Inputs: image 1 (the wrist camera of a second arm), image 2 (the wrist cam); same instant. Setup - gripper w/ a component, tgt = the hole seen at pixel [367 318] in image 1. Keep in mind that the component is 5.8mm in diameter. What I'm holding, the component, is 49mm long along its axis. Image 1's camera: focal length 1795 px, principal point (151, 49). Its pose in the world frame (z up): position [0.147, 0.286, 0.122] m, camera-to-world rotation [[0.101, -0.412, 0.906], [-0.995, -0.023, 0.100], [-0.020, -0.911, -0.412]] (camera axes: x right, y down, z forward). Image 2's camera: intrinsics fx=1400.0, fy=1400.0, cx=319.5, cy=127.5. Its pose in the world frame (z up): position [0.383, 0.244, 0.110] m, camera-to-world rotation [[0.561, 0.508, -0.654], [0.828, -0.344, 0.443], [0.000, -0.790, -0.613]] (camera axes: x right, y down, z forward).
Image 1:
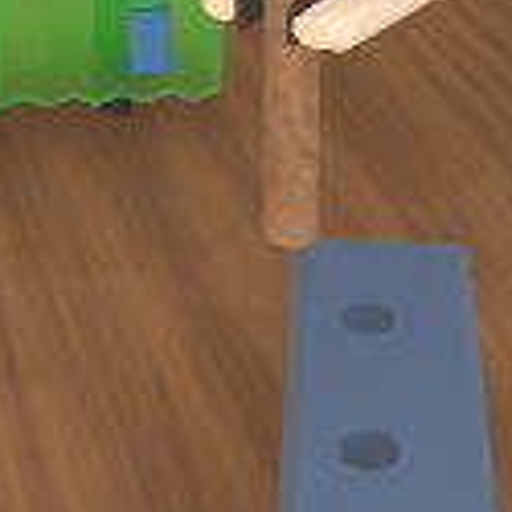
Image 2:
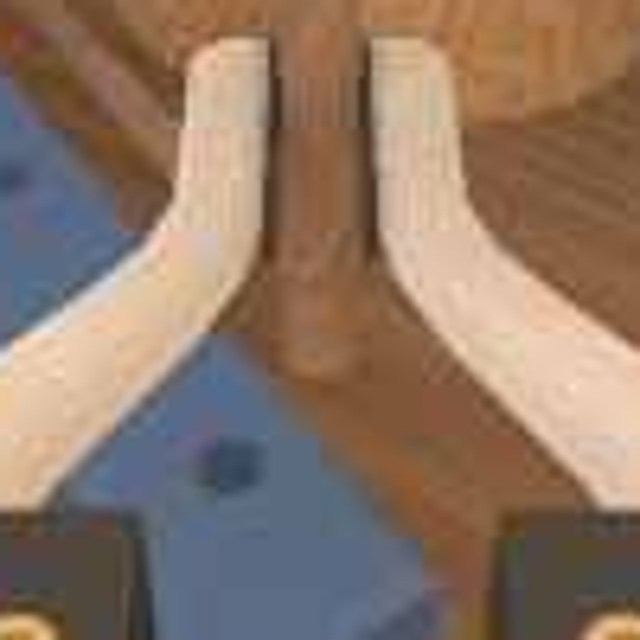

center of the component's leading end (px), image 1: (290, 233)
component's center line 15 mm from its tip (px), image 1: (291, 109)
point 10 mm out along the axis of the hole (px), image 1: (370, 239)
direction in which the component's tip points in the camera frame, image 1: [0.02, 0.91, 0.41]
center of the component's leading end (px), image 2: (319, 353)
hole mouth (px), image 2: (230, 465)
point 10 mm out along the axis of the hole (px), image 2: (226, 387)
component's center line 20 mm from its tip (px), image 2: (319, 170)
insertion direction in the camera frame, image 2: [0.00, 0.79, 0.61]
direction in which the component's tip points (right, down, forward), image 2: [0.00, 0.79, 0.61]
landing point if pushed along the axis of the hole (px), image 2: (320, 429)
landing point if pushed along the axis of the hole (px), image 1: (289, 310)

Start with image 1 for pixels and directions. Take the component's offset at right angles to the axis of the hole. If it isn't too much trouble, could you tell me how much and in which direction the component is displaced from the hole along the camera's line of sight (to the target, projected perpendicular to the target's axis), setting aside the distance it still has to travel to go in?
1.0 mm away from the camera

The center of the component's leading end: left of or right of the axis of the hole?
left

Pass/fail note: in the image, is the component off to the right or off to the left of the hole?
Off to the left

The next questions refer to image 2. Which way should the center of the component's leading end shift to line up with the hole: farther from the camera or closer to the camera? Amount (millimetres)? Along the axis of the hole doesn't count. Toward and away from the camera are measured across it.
3.6 mm closer

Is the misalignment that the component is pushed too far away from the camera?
Yes
